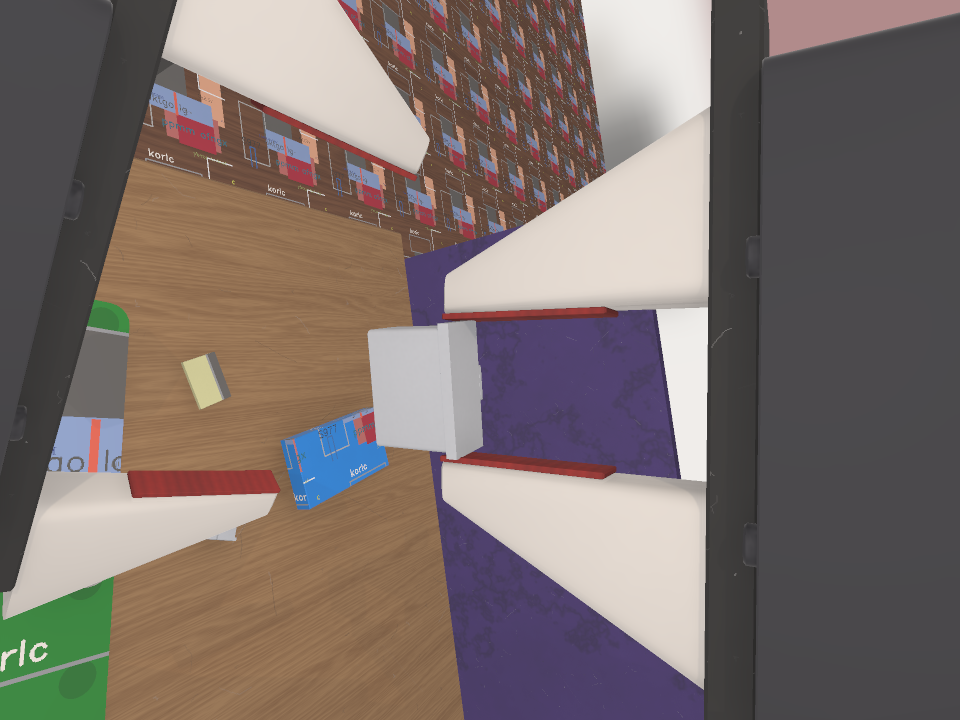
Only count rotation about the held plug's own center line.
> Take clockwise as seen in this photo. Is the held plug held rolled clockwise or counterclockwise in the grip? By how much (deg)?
8.3 deg counterclockwise
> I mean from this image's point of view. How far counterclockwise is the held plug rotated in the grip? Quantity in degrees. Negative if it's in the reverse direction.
+8.3
